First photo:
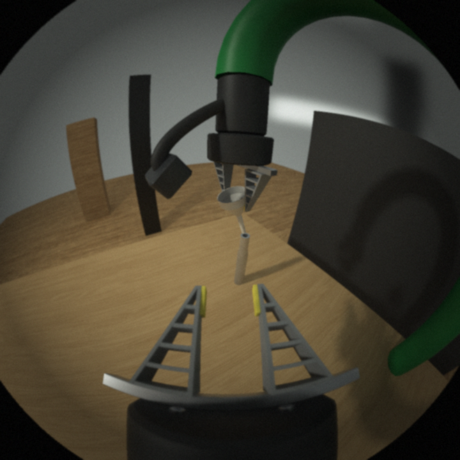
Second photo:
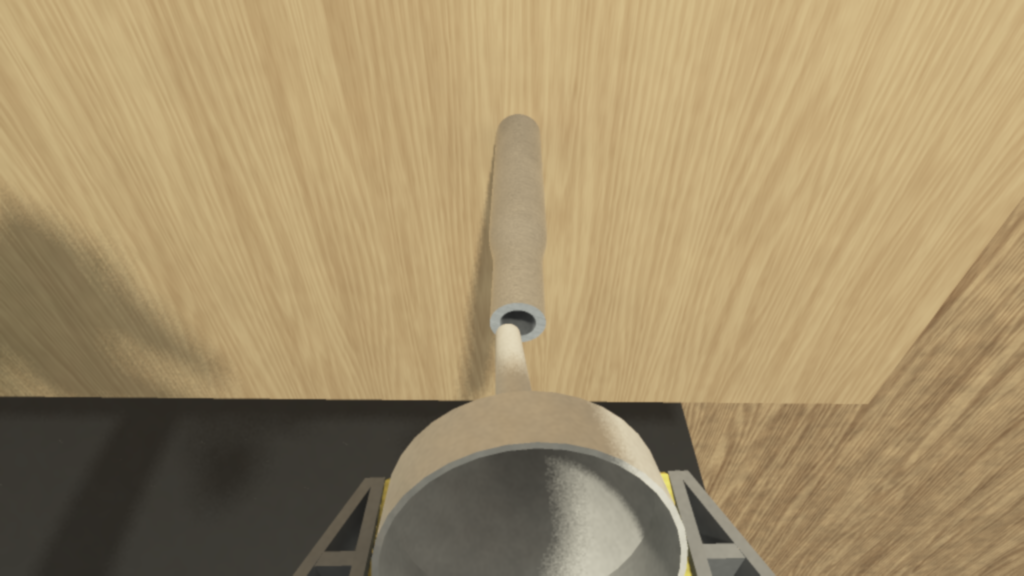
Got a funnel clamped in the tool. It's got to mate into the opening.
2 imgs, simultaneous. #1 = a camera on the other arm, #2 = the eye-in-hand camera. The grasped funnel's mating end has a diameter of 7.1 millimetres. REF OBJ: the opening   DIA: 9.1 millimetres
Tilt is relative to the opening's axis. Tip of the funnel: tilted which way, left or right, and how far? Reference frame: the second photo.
3° to the left
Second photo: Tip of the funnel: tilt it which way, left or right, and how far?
3° to the right
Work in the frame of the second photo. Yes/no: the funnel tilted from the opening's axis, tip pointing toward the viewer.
no
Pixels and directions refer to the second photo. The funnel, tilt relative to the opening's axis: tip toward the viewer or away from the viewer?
away
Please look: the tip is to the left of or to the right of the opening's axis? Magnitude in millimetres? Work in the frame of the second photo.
left, 2.4 mm
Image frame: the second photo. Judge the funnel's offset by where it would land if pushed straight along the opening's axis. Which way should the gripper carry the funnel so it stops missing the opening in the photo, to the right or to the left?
It should carry it to the right.
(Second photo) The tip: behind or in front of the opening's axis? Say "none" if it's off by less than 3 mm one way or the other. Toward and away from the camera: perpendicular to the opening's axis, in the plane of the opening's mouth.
in front
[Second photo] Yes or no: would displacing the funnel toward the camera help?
No
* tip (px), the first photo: (243, 232)
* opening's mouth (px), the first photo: (245, 235)
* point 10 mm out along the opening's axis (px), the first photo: (246, 229)
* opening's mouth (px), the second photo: (517, 323)
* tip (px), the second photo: (507, 335)
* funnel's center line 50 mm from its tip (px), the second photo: (523, 490)
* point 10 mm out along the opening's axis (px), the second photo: (517, 353)
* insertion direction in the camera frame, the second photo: [0.01, -0.66, 0.75]
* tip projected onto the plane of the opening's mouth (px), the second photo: (508, 307)
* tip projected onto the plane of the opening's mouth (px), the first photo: (243, 237)
